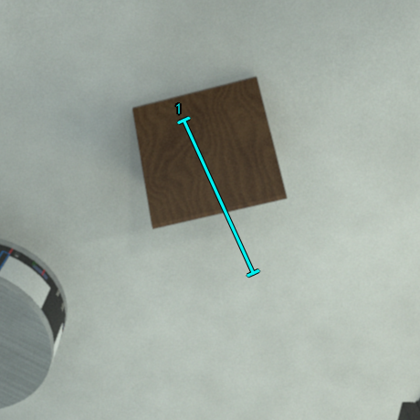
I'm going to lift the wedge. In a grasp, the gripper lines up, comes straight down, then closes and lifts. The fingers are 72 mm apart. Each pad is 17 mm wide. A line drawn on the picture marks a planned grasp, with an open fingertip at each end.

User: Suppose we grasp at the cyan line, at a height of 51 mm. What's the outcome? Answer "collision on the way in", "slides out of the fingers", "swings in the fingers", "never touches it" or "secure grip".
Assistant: never touches it
